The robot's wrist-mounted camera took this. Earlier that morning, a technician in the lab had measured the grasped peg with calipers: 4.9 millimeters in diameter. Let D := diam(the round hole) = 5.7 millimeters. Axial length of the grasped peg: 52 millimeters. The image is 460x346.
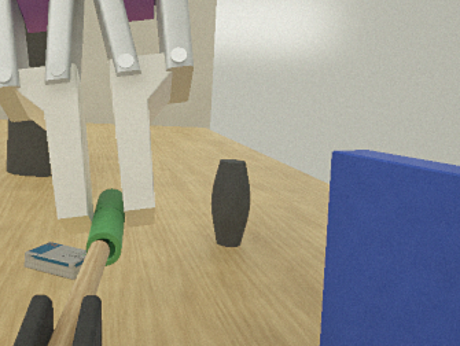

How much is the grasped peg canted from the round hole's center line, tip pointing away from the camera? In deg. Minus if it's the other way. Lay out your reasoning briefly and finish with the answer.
If it were straight, the grasped peg would be seen about 26° from end-on
It's seen about 23° from end-on
Its back end leans 26 - 23 = 3° toward the camera, so its tip points away from the camera
Answer: 3

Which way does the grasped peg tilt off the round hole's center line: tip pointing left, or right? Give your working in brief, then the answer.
Tip at (99, 250)
30 mm back along its center line: (76, 311)
If it were straight, that would be at (85, 323)
The difference has a component of 10.7 px left
At about 5.43 px/mm, that's 10.7 / 5.43 = 2.0 mm
Its back end leans asin(2.0 / 30) = 4° that way, so its tip points right
Answer: right

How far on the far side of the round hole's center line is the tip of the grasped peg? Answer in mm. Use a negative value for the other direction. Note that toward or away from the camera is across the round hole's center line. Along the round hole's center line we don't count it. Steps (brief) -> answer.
Tip at (99, 250), round hole at (103, 249)
Gap along the axis ≈ 3.9 mm
Pushed straight in, it lands at (100, 243)
Its miss has a component of 5.6 px toward the camera
Scale that way ≈ 3.8 px/mm
Offset = 5.6 / 3.8 = 1.5 mm
Answer: -1.5
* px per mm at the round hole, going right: 4.1
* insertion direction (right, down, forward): [0.03, -0.18, 0.98]
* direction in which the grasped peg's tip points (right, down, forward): [0.08, -0.10, 0.99]
